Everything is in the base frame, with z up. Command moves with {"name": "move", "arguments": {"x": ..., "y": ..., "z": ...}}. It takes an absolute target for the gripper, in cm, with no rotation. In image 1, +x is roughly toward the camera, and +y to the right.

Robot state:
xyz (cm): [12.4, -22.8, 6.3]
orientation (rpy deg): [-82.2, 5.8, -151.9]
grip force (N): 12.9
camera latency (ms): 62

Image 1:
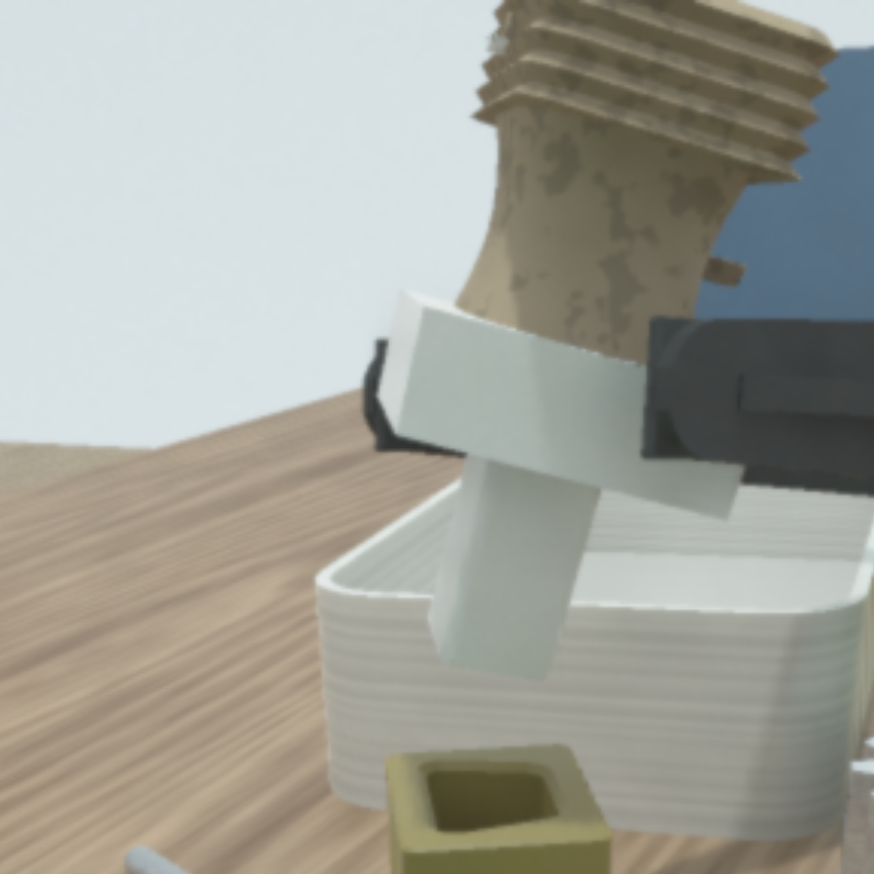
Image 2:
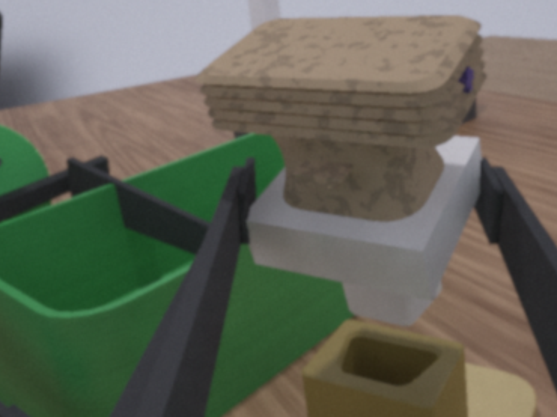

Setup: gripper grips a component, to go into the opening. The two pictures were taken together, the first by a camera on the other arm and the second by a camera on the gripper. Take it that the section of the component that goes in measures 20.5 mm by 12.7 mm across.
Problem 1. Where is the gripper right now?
[12.4, -22.8, 6.3]
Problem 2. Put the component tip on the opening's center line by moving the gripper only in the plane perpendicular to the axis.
{"name": "move", "arguments": {"x": 12.7, "y": -22.8, "z": 6.3}}
